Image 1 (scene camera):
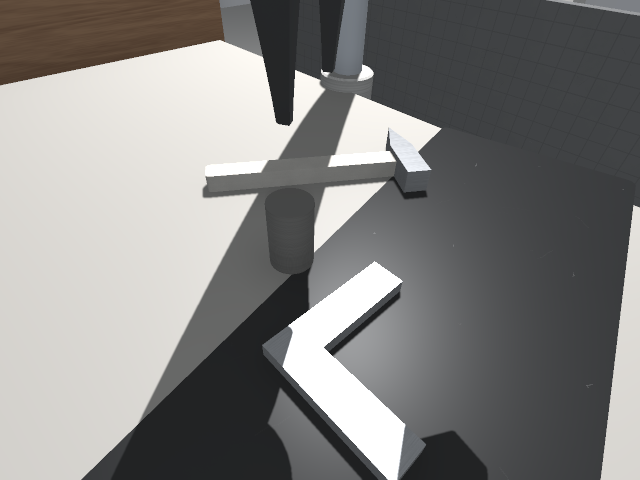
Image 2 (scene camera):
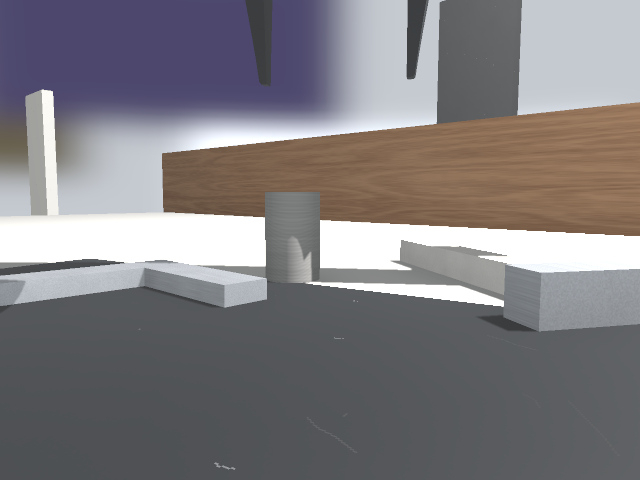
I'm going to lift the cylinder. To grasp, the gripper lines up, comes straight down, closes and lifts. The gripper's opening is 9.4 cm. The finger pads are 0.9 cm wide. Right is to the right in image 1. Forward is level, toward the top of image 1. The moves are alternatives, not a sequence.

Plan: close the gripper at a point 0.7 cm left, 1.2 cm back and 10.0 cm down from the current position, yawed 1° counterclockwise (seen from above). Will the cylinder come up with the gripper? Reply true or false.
true

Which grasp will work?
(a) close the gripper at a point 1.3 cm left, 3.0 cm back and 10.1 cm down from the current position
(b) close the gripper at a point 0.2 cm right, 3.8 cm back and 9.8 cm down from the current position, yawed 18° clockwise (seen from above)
(a)

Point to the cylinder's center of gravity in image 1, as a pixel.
[290, 232]

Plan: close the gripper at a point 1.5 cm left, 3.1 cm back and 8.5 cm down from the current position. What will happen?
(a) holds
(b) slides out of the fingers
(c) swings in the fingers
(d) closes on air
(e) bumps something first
a

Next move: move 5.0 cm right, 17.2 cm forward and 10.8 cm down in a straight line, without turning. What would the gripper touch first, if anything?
Nothing

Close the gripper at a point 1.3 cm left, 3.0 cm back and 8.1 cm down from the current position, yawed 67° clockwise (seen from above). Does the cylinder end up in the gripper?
Yes

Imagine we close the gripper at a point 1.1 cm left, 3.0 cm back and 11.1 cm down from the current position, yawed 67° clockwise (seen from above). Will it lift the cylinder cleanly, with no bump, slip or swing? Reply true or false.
true

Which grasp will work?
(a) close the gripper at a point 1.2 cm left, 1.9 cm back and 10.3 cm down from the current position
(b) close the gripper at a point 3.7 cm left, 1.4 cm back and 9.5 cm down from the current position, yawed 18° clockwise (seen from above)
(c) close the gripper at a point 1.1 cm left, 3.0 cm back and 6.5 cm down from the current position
(a)
